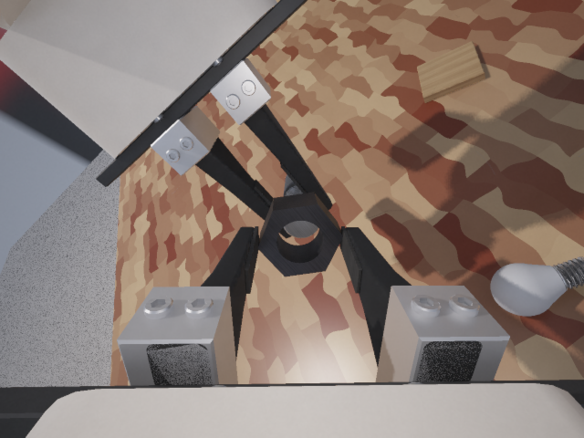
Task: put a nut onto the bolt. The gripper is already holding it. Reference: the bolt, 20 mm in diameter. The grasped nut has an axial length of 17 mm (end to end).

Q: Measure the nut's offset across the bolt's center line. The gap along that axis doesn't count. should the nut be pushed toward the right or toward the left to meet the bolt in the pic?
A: toward the right

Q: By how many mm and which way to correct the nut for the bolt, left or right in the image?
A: 1.5 mm right

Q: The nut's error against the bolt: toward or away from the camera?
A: Toward
